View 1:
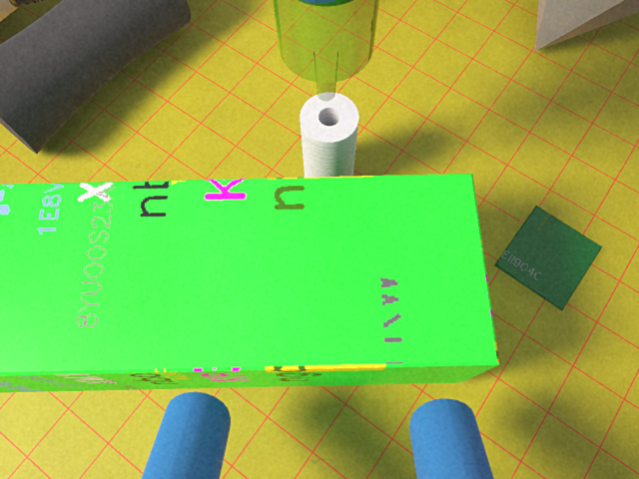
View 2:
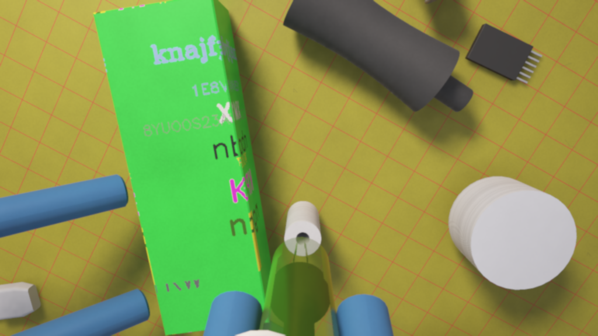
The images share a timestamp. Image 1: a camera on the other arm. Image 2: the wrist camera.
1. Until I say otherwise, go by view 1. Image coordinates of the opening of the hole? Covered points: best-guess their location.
[329, 116]
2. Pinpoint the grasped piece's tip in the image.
[326, 93]
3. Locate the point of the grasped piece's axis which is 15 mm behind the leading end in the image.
[326, 50]
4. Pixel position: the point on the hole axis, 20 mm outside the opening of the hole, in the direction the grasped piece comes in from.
[329, 64]
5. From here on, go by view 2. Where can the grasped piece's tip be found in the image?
[301, 246]
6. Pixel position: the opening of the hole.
[302, 238]
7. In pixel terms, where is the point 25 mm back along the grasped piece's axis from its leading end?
[300, 273]
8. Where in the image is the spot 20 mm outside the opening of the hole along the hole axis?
[302, 257]
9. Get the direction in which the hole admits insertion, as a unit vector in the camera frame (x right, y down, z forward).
[0.01, -0.19, 0.98]
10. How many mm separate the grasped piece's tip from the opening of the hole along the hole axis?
10.3 mm
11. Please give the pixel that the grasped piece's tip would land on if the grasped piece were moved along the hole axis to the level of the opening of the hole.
[301, 237]
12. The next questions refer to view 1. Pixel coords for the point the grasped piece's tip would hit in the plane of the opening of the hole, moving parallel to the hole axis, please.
[326, 118]
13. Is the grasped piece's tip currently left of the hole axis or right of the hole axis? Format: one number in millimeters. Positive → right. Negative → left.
-0.8
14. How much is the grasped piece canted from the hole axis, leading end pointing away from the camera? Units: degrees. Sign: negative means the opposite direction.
0.0
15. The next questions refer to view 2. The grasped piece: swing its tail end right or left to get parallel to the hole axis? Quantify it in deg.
0.0°
